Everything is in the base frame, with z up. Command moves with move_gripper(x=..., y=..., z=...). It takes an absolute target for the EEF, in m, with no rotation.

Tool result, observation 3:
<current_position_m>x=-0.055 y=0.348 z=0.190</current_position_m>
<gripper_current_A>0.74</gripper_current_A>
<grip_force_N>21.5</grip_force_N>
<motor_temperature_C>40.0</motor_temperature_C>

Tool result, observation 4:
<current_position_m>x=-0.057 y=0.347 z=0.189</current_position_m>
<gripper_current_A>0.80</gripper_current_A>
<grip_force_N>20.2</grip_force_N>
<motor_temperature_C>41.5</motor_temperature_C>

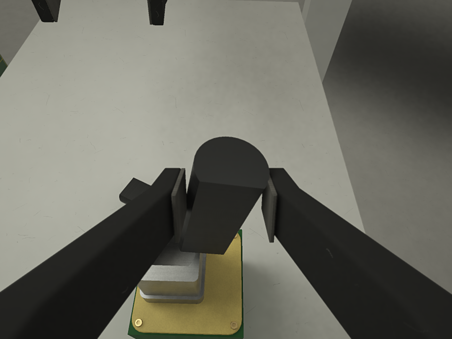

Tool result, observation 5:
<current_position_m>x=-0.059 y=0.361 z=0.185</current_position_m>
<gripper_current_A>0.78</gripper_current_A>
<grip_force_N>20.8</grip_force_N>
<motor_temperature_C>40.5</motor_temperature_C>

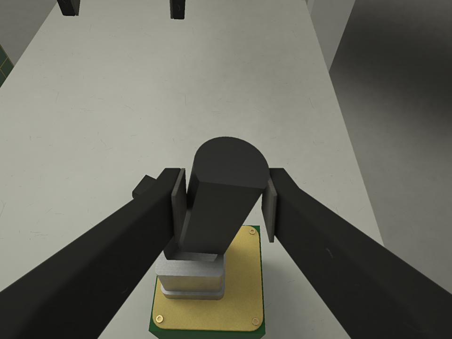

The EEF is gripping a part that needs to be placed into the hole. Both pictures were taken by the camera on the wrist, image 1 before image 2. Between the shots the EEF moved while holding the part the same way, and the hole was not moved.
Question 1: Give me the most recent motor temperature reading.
40.5 C

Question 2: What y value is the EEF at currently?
0.361
